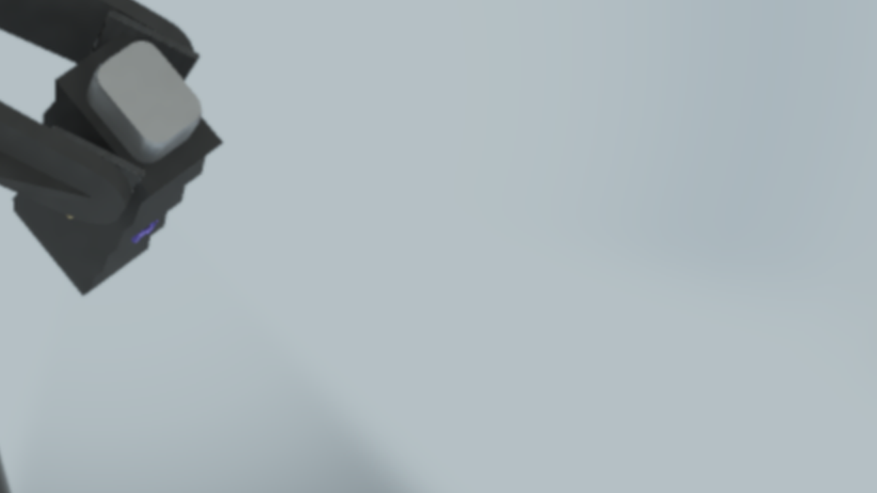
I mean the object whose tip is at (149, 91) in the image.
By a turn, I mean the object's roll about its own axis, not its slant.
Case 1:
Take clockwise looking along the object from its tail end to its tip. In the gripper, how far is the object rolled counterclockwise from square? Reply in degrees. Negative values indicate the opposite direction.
+26.7
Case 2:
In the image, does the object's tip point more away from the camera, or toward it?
toward
